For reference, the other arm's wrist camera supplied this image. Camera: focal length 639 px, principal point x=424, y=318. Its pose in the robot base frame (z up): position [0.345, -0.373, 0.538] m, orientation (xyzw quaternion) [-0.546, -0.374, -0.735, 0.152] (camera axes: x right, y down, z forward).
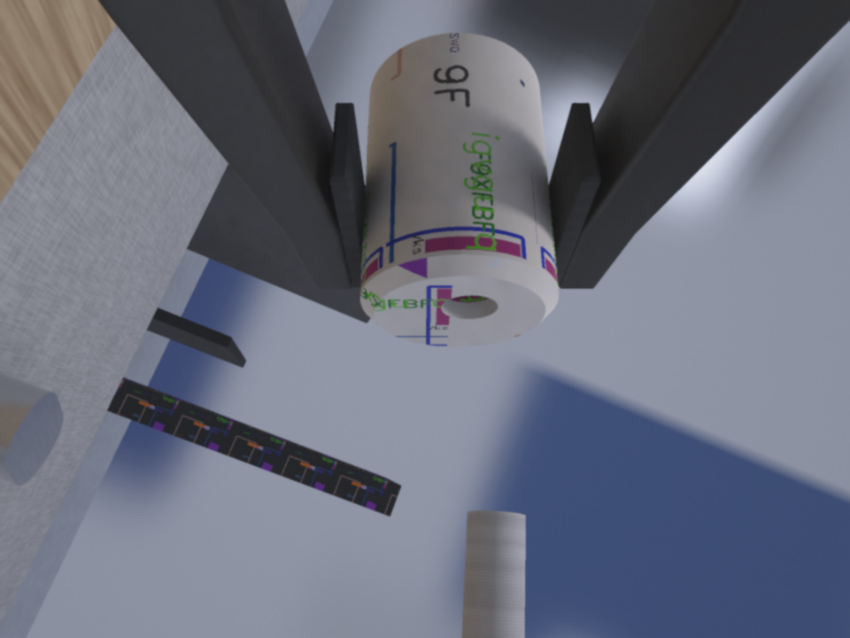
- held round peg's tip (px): x=496, y=514
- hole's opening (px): x=469, y=307
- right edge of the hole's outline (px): x=498, y=306
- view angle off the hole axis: 65°
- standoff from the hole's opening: 27 mm
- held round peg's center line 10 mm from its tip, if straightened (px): x=499, y=599
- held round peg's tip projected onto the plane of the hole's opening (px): x=487, y=321
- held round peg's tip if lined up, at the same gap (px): x=475, y=509
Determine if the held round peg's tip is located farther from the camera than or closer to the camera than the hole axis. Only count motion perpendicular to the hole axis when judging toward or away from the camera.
farther
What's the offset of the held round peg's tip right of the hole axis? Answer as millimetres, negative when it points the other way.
+3
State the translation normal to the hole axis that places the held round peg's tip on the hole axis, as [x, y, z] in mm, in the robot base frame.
[-3.2, -2.4, -4.0]
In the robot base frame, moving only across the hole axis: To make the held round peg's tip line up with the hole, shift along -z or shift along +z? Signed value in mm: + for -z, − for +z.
+4
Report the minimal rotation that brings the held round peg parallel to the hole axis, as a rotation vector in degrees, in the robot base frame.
[-3, -2, -2]
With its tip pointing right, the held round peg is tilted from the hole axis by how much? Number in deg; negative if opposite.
+4
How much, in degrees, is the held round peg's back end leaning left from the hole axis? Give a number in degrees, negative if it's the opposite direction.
+4
